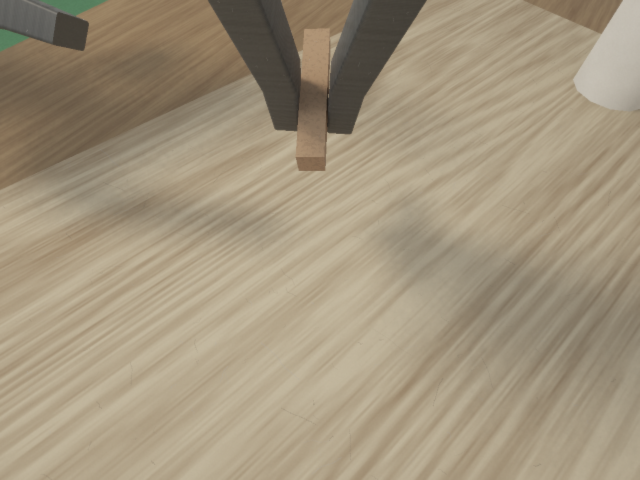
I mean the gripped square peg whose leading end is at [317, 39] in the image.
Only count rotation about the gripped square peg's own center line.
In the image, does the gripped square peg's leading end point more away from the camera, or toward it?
away

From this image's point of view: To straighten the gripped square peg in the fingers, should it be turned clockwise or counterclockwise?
clockwise
